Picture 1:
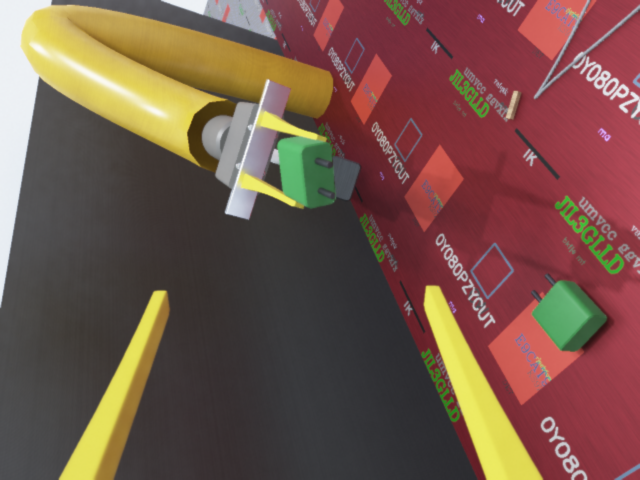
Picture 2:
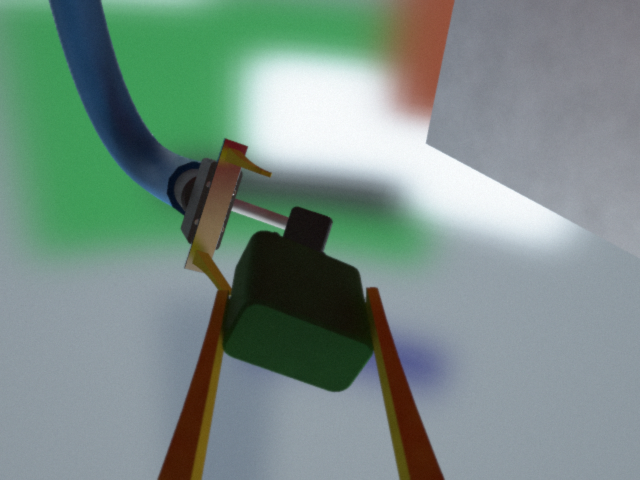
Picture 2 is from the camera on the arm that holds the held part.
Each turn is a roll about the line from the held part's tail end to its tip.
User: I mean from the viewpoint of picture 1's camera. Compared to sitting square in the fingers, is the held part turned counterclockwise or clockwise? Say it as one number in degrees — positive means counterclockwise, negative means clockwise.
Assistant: 27
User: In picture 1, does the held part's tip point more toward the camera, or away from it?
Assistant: Toward
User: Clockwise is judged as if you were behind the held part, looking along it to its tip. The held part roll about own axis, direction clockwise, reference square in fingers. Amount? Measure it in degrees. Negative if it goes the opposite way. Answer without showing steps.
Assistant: 27
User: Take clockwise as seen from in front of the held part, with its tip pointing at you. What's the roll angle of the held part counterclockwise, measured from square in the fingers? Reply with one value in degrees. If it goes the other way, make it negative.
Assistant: 27
